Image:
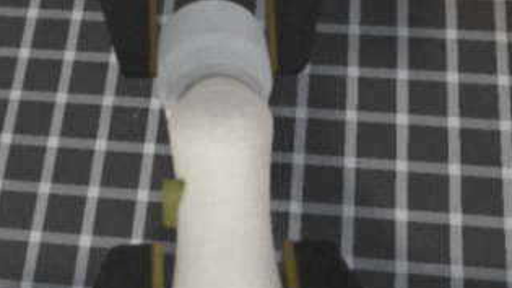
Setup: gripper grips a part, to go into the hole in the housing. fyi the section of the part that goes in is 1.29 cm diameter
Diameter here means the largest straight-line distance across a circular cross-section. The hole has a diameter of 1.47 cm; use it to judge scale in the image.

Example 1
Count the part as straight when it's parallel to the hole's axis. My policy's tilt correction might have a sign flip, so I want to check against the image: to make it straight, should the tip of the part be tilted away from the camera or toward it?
The tip should be tilted away from the camera.
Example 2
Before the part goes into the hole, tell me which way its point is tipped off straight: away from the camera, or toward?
Toward
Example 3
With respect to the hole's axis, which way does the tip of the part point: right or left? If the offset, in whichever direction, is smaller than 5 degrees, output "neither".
neither
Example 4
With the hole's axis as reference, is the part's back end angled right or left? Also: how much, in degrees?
2 degrees left
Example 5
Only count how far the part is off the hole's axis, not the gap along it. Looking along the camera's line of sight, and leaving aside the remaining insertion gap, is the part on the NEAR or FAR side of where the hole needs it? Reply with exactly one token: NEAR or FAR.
NEAR
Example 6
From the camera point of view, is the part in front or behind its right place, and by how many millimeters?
In front, 4.4 mm
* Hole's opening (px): (216, 107)
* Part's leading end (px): (219, 105)
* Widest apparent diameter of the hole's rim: 81 px
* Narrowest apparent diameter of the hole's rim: 68 px
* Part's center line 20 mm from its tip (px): (222, 186)
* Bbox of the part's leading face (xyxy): [184, 77, 254, 132]
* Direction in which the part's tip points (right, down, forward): [0.01, -0.57, 0.82]
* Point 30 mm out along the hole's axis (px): (224, 213)
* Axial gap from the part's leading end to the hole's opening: 6.1 mm
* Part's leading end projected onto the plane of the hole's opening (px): (218, 86)
